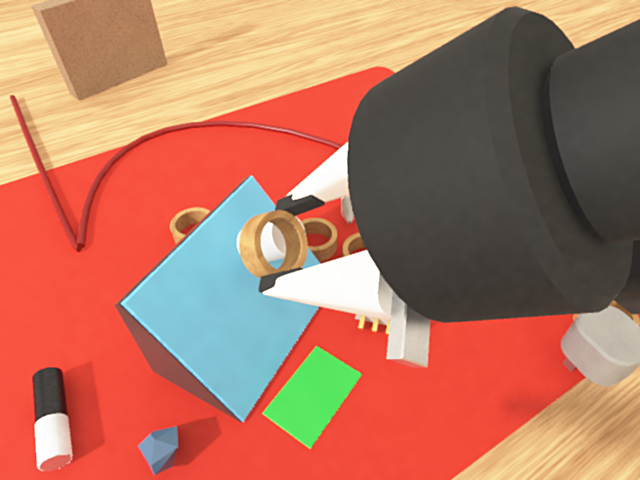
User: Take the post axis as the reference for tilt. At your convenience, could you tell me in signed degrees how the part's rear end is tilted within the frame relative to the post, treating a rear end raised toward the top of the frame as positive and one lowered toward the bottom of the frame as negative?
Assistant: -3°
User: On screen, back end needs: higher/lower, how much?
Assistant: Higher, 3°
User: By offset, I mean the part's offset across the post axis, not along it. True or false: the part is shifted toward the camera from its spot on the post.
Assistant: True
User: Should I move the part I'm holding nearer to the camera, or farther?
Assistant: I should move it farther.
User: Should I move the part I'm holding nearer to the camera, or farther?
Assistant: I should move it farther.
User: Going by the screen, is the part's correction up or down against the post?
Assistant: The correction is up on the screen.
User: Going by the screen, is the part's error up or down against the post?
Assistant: The error is down on the screen.
